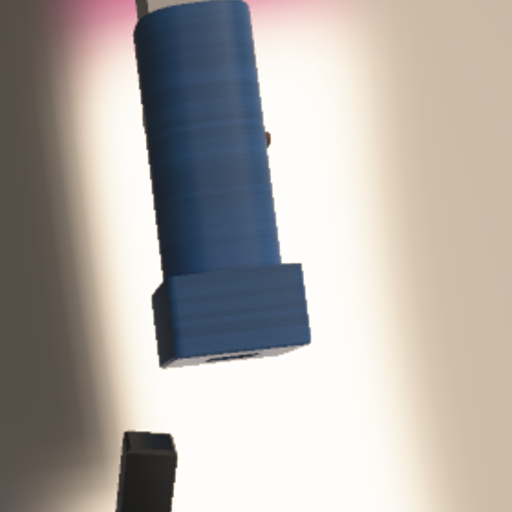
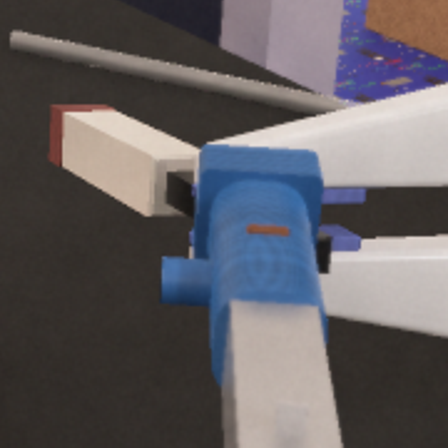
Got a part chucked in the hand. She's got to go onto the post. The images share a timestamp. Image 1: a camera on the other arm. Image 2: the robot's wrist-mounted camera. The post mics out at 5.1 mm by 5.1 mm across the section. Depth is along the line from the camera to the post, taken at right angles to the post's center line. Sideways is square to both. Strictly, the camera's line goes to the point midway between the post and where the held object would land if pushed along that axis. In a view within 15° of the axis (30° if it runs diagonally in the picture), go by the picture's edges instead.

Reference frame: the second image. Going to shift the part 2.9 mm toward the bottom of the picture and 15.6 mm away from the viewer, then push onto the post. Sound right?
No. Swing the part's back end 20 degrees toward the top of the picture and 18 degrees away from the viewer, pivoting on its leading end. Then make that move, and slide it straight on.
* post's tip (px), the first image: (150, 440)
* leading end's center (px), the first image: (231, 357)
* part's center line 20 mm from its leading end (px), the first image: (209, 179)
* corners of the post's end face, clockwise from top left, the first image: (123, 428), (173, 431), (178, 452), (127, 449)
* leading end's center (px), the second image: (254, 200)
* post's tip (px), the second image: (315, 257)
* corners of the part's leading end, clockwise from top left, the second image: (200, 142), (319, 149), (306, 256), (191, 248)
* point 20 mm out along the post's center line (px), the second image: (401, 301)
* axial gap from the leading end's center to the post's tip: 5.0 mm
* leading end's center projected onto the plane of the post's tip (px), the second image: (235, 191)
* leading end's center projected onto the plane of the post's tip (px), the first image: (225, 399)
